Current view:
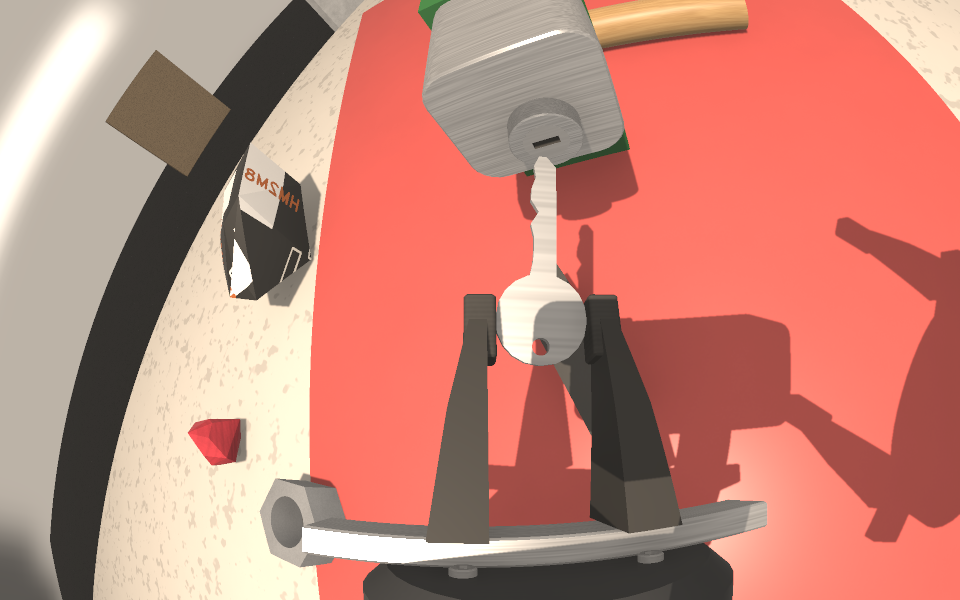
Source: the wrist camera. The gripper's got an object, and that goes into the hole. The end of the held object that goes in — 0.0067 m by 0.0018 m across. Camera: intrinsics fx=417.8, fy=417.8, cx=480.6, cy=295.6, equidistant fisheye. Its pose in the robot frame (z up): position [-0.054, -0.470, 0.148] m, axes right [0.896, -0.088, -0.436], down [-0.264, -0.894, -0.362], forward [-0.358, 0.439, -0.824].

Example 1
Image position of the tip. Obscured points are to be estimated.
x=542, y=158

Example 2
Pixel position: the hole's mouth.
x=546, y=142

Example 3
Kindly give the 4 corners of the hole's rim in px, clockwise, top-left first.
x=531, y=143, x=558, y=135, x=561, y=141, x=535, y=149

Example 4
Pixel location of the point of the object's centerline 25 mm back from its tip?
x=542, y=248

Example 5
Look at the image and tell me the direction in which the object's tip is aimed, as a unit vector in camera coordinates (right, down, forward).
[0.05, -0.97, 0.22]

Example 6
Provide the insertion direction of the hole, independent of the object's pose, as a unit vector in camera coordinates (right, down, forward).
[-0.01, -0.91, 0.41]

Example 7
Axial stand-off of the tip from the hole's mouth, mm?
6 mm

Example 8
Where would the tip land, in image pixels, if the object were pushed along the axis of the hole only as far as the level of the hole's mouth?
x=540, y=143

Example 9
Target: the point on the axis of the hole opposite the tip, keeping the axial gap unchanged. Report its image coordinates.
x=548, y=157

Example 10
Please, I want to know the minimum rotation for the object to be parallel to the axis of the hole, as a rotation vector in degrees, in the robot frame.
[-8, 1, 8]

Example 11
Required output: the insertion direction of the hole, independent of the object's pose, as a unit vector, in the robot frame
[0.09, 1.00, 0.00]

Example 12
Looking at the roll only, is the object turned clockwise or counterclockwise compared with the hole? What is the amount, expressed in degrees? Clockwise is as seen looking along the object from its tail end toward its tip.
26 degrees clockwise

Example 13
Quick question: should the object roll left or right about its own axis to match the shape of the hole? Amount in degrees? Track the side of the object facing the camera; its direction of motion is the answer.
26 degrees left

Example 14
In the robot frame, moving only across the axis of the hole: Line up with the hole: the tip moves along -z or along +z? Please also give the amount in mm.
0 mm

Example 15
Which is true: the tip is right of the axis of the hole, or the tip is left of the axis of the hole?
Left

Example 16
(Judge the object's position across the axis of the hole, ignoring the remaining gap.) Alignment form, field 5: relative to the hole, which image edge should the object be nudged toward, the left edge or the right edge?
Right edge

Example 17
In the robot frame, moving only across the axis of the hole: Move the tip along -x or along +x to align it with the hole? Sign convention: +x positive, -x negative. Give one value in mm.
2

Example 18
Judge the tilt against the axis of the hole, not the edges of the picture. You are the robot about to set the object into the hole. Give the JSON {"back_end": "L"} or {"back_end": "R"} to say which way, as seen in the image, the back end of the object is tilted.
{"back_end": "L"}

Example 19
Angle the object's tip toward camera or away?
away

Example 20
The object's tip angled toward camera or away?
toward
